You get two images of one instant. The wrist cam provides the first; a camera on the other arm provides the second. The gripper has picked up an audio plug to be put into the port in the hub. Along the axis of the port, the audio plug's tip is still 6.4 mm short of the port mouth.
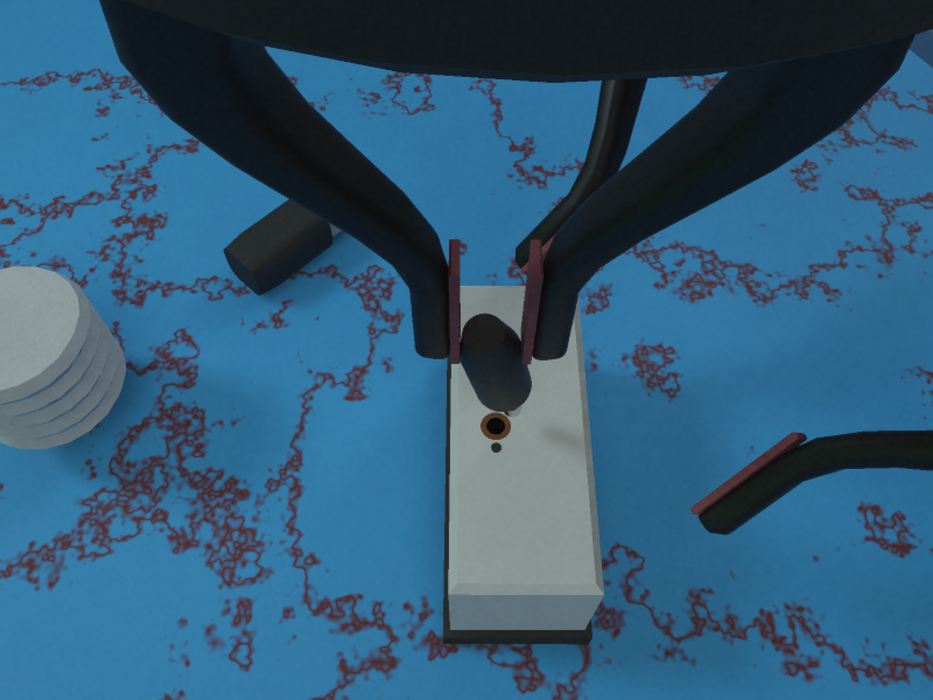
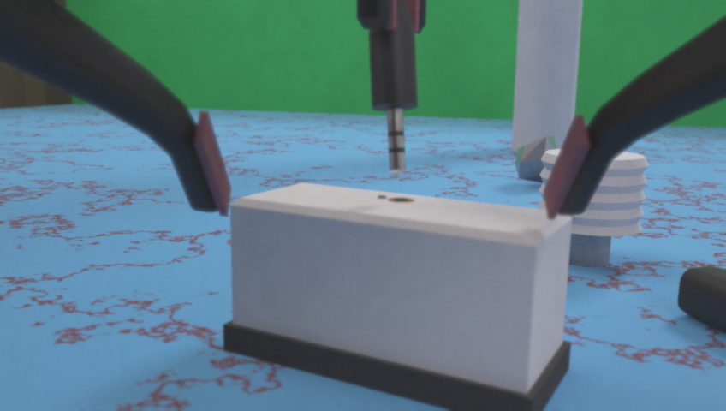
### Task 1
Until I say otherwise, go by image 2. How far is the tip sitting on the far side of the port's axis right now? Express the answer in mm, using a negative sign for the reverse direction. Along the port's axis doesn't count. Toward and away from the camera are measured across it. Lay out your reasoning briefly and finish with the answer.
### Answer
Image 2: tip at (397, 172), port at (401, 200)
Image 1: tip at (512, 409), port at (495, 426)
Let g be the gap along the axis, d the offset away from image 2's camera, and s the offset to the right in image 2
s ≈ -0.9 mm
In image 2 it looks 5.8 mm out along the axis: 0.98 g + 0.18 d = 5.8
In image 1 it looks 2.9 mm across the axis (right is positive): -0.86 d - 0.51 s = 2.9
Solving: g = 6.4 mm, d = -2.8 mm
Answer: -2.8
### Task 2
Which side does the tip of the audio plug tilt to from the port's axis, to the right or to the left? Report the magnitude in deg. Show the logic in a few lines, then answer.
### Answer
Tip at (397, 172)
20 mm back along its center line: (393, 79)
If it were straight, that would be at (400, 77)
The difference has a component of 6.7 px to the left
At about 4.76 px/mm, that's 6.7 / 4.76 = 1.4 mm
Its upper end leans asin(1.4 / 20) = 4° that way, so its tip points to the right
Answer: Right, 4°
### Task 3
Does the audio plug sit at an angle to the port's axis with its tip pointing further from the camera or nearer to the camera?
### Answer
Nearer
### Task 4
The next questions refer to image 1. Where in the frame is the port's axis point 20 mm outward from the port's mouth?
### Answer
(499, 375)
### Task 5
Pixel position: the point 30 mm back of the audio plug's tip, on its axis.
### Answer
(490, 350)
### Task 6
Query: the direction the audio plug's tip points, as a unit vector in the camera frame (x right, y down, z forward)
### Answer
[0.17, 0.37, 0.91]
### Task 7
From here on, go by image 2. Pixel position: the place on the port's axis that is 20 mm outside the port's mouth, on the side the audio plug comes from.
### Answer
(403, 107)
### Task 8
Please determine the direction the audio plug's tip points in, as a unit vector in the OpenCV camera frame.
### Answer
[0.04, 1.00, -0.04]
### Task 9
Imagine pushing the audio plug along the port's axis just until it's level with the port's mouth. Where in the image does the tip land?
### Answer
(396, 202)
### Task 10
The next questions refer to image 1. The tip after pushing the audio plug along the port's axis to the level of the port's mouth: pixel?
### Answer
(511, 424)
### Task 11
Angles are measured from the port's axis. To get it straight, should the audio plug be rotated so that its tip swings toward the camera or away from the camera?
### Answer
Toward the camera
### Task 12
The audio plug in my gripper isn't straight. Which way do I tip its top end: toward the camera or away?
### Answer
Away from the camera.
